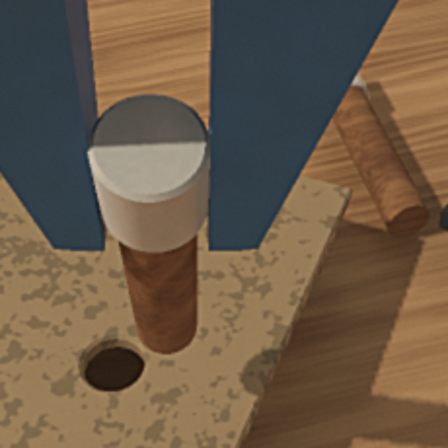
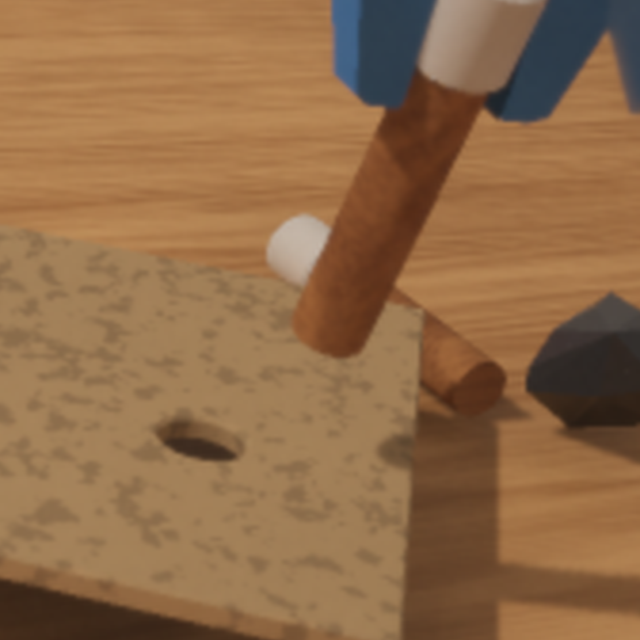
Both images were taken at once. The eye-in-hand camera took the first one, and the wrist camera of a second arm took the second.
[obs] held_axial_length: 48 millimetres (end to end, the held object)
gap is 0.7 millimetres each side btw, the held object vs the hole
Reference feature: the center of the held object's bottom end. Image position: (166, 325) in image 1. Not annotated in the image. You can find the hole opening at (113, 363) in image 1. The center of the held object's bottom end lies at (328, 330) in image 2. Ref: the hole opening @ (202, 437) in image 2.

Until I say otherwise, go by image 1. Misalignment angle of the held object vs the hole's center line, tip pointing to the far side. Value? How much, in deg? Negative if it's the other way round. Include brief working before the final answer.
If it were straight, the held object would be seen about 36° from end-on
It's seen about 19° from end-on
Its upper end leans 36 - 19 = 17° to the near side, so its tip points to the far side
Answer: +17

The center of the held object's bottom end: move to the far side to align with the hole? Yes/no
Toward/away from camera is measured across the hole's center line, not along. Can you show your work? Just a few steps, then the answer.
Image 1: tip at (166, 325), hole at (113, 363)
Image 2: tip at (328, 330), hole at (202, 437)
Let g be the gap along the axis, d the offset away from image 1's camera, and s the offset to the right in image 1
s ≈ 8.9 mm
In image 1 it looks 3.4 mm out along the axis: 0.57 g + 0.82 d - 0.05 s = 3.4
In image 2 it looks 14.2 mm out along the axis: 0.89 g + 0.38 d + 0.25 s = 14.2
Solving: g = 16.3 mm, d = -6.6 mm
Answer: yes

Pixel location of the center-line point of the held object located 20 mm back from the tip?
(161, 269)

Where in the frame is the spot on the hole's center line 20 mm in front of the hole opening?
(94, 284)

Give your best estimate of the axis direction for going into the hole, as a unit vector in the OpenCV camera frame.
[0.06, 0.56, 0.82]

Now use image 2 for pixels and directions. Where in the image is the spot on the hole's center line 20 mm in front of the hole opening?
(234, 278)

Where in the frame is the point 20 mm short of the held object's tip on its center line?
(393, 192)

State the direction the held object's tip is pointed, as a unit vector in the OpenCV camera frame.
[-0.21, 0.71, 0.68]

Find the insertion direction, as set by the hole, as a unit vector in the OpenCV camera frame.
[-0.11, 0.89, 0.45]

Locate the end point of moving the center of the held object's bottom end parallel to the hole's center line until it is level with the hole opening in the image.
(298, 460)

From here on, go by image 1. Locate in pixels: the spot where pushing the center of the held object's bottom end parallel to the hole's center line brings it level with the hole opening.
(175, 387)
